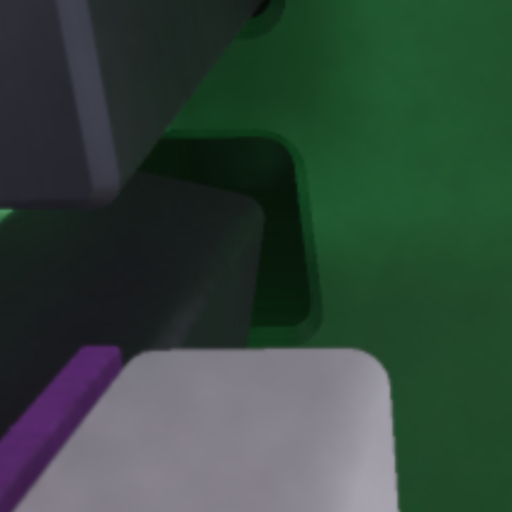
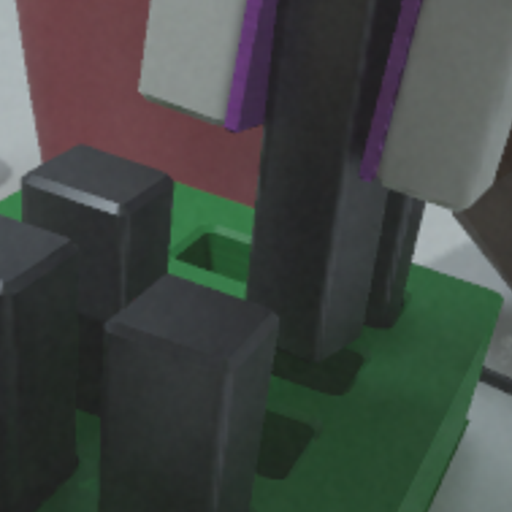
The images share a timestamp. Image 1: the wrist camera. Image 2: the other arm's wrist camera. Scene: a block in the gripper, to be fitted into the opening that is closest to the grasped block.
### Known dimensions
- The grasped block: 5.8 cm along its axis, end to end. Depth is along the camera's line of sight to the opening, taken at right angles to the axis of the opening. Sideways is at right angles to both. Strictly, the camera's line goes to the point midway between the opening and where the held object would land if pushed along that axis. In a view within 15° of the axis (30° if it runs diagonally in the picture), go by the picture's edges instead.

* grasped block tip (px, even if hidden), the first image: (158, 262)
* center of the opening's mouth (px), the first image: (194, 242)
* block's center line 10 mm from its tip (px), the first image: (107, 329)
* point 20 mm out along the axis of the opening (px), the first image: (106, 392)
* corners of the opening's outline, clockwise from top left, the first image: (70, 145), (287, 142), (311, 334), (108, 335)
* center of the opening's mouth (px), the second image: (309, 356)
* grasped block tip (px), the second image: (301, 336)
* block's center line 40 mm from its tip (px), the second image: (339, 82)
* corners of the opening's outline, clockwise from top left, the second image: (281, 320), (369, 350), (339, 394), (245, 361)
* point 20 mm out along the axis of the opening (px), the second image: (330, 244)
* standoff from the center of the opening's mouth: 3.0 mm
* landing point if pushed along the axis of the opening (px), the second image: (298, 352)
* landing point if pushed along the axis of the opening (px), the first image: (170, 243)
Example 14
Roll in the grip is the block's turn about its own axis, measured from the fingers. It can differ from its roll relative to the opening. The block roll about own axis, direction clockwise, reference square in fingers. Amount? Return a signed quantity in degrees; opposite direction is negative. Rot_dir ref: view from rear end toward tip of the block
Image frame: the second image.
14
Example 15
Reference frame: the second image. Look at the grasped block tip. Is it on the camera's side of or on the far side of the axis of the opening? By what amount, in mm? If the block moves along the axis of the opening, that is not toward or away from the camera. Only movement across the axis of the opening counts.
far side, 0.4 mm
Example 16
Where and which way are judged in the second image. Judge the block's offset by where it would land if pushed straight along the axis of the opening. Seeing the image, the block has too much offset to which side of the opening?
The left
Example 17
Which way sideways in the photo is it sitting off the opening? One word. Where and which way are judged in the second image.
left
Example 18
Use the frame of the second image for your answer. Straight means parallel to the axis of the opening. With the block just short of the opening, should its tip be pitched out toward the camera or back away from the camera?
Back away from the camera
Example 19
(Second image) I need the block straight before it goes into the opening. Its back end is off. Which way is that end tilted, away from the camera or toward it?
Away from the camera.
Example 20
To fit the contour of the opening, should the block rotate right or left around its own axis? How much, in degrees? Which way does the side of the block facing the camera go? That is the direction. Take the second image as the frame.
right, 14 deg
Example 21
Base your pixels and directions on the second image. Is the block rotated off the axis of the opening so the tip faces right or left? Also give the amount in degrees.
right, 1 deg
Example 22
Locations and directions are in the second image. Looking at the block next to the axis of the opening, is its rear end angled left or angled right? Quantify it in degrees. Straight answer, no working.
left, 1 deg
